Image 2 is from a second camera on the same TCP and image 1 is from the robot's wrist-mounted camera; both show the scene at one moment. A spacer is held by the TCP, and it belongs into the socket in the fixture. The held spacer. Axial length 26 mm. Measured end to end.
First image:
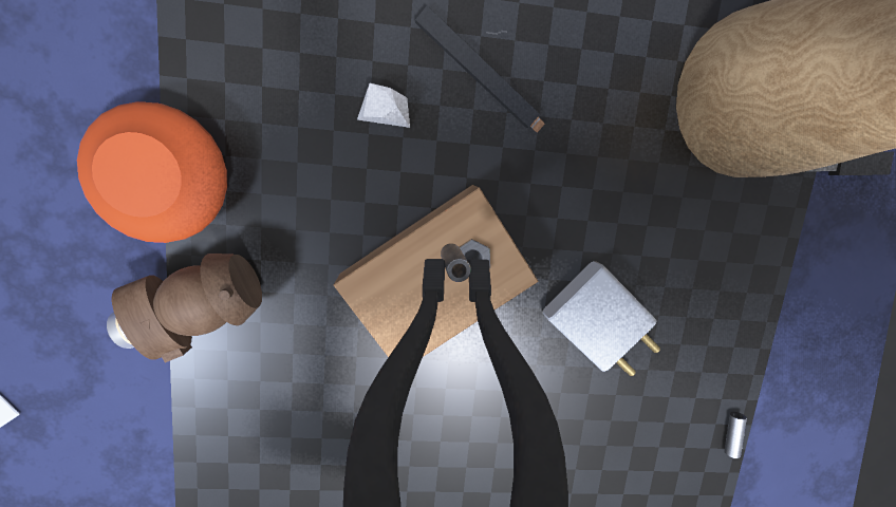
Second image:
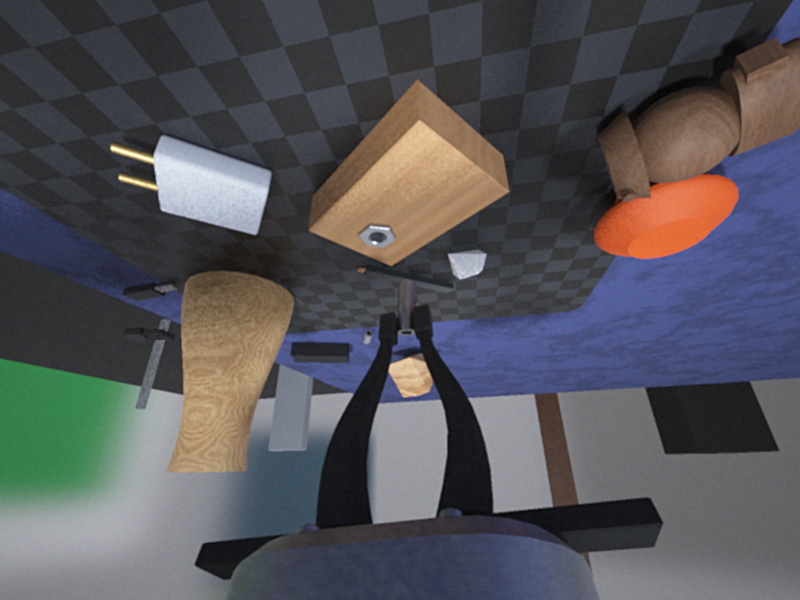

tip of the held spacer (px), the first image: (450, 253)
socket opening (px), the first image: (472, 259)
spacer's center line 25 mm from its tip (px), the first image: (458, 269)
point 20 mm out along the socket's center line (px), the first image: (479, 270)
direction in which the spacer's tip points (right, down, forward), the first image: [-0.11, -0.23, 0.97]
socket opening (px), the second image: (377, 238)
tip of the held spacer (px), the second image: (406, 283)
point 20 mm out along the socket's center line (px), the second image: (376, 271)
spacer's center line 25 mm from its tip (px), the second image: (406, 330)
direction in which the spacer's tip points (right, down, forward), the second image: [0.01, -0.90, 0.43]
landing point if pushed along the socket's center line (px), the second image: (406, 242)
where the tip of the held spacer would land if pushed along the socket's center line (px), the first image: (445, 242)
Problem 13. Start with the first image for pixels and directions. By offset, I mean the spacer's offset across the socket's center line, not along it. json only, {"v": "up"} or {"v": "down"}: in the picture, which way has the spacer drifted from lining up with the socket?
{"v": "up"}
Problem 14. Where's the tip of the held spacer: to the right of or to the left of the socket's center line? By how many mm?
left, 13.0 mm
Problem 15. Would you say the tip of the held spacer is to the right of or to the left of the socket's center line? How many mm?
left, 13.0 mm
